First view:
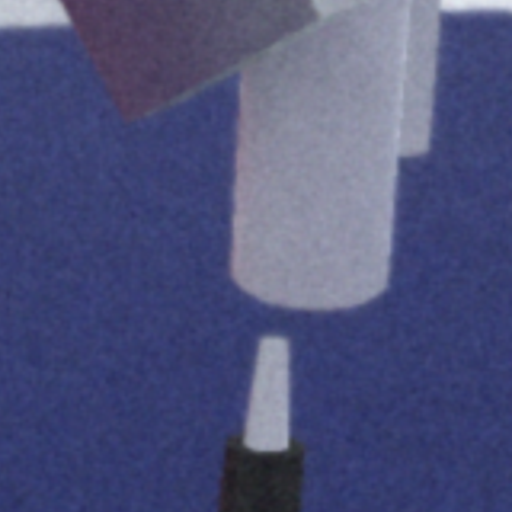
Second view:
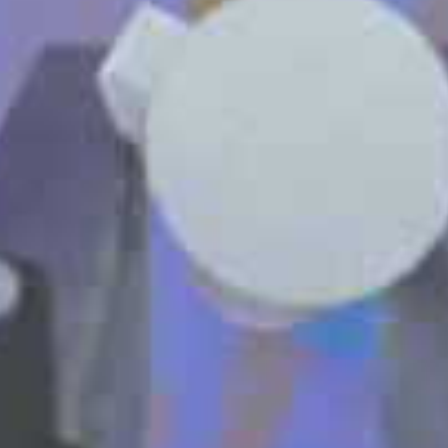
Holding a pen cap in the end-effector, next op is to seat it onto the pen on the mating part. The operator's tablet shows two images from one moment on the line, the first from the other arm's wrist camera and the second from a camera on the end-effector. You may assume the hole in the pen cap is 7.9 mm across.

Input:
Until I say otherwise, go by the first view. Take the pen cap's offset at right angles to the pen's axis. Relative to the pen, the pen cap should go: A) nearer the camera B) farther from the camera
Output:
A

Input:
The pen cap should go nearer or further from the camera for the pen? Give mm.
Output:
Nearer, 2 mm.

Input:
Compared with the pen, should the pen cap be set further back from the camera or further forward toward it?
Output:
Further forward

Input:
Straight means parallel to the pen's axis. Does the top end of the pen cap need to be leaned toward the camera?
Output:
No

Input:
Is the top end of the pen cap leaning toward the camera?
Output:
Yes

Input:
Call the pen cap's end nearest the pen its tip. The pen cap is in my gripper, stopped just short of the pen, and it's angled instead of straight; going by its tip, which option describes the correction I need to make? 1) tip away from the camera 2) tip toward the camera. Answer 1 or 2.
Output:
2

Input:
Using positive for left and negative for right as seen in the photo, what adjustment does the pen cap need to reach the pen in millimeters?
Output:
+2 mm

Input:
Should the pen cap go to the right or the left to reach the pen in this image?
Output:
The left
